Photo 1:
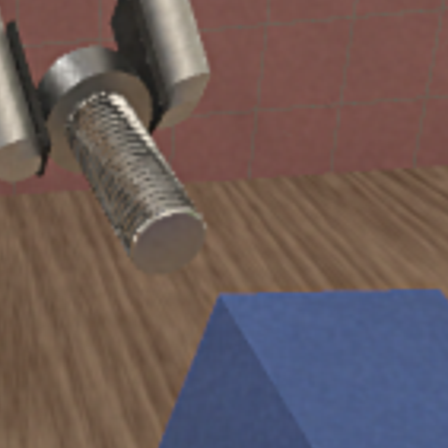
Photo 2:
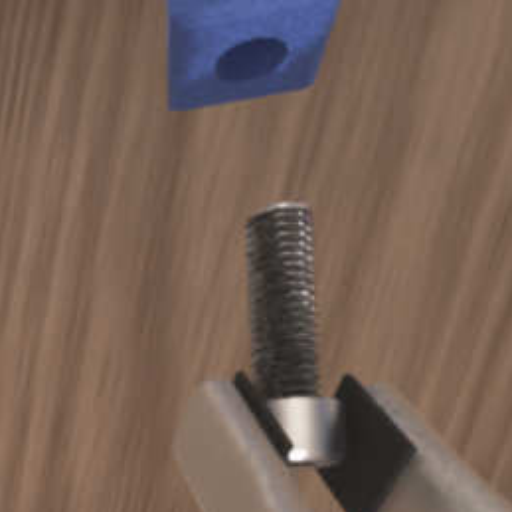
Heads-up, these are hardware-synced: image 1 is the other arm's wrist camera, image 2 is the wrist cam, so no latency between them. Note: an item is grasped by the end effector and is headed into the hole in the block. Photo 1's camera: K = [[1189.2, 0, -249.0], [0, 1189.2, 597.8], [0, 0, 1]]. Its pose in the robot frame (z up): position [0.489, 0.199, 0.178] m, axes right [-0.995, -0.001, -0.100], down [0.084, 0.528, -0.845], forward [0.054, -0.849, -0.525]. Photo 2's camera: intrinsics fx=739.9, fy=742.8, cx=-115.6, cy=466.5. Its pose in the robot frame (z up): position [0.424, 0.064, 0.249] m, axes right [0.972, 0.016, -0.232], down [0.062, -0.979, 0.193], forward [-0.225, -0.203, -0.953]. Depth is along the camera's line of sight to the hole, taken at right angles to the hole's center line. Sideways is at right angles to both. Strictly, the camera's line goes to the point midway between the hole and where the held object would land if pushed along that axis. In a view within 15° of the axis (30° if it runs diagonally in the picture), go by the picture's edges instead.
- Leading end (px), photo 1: [168, 244]
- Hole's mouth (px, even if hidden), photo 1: [272, 378]
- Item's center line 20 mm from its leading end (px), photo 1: [110, 146]
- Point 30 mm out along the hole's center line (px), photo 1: [164, 201]
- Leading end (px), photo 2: [277, 215]
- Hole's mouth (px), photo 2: [250, 60]
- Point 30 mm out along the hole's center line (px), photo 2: [259, 279]
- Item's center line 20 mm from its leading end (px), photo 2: [284, 368]
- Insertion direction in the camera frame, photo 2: [0.02, -0.99, 0.11]
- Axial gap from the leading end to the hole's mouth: 22 mm
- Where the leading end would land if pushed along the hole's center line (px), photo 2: [270, 56]
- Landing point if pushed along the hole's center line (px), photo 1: [248, 379]

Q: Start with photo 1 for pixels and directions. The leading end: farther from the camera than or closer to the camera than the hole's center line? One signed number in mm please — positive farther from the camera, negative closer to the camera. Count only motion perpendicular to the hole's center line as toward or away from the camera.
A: -2

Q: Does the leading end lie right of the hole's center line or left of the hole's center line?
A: Left
